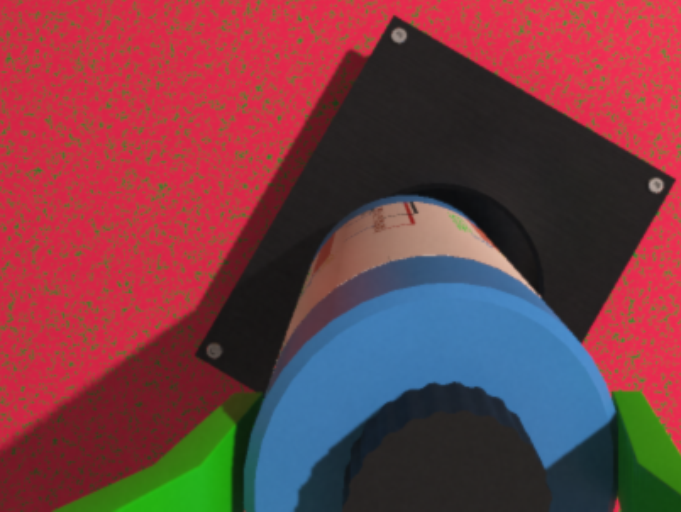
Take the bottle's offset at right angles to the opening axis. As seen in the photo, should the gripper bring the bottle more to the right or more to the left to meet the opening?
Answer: It should bring it more to the right.
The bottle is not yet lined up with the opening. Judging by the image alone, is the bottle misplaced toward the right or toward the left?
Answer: Toward the left
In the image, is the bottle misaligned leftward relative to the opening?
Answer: Yes
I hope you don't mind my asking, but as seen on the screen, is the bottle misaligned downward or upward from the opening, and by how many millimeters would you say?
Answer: Upward, 4 mm
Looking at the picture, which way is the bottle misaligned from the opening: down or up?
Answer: Up
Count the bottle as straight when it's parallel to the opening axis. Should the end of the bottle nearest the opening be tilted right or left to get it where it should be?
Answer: right
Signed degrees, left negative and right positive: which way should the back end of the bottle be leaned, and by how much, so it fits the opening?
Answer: -11°
